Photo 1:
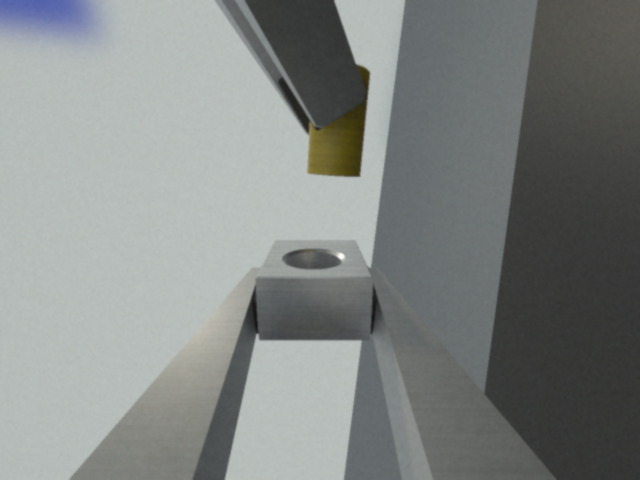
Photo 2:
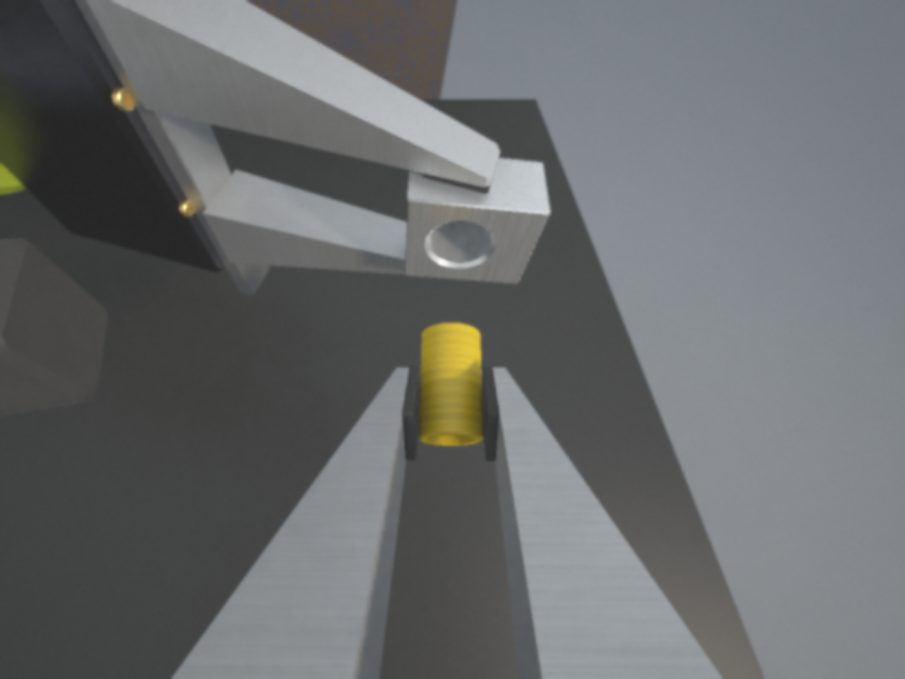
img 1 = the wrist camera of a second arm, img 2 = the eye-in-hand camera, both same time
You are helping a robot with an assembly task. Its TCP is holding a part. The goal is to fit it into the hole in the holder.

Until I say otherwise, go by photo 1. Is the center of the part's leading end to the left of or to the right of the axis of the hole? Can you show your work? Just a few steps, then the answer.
Tip at (333, 174), hole at (313, 257)
Gap along the axis ≈ 23.8 mm
Pushed straight in, it lands at (332, 259)
Its miss has a component of 18.7 px to the right
Scale that way ≈ 3.47 px/mm
Offset = 18.7 / 3.47 = 5.4 mm
=> Right
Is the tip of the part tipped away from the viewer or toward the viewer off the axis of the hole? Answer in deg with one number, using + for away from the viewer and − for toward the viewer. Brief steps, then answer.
If it were straight, the part would be seen about 87° from end-on
It's seen about 87° from end-on
Its back end leans 87 - 87 = 0°
=> 0
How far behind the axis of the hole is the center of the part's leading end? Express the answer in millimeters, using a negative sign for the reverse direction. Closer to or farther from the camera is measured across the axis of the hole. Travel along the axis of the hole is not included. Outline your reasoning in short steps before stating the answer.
Photo 1: tip at (333, 174), hole at (313, 257)
Photo 2: tip at (450, 335), hole at (460, 246)
Let g be the gap along the axis, d the offset away from photo 1's camera, and s the offset to the right in photo 1
s ≈ 5.4 mm
In photo 1 it looks 21.9 mm out along the axis: 0.94 g + 0.33 d - 0.01 s = 21.9
In photo 2 it looks -2.4 mm across the axis (right is positive): 0.99 d - 0.17 s = -2.4
Solving: g = 23.9 mm, d = -1.5 mm
=> -1.5
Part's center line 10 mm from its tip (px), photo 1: (336, 135)
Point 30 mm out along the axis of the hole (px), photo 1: (313, 150)
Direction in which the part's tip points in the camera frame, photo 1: [-0.06, 0.97, 0.24]
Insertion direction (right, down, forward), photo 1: [0.00, 0.97, 0.25]
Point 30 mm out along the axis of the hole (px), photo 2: (461, 349)
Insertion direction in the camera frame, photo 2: [0.01, -0.87, 0.49]
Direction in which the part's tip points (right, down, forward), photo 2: [0.00, -0.90, 0.43]
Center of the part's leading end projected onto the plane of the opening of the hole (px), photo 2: (451, 258)
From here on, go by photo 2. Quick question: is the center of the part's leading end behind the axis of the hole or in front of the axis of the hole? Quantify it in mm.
Behind, 5.1 mm
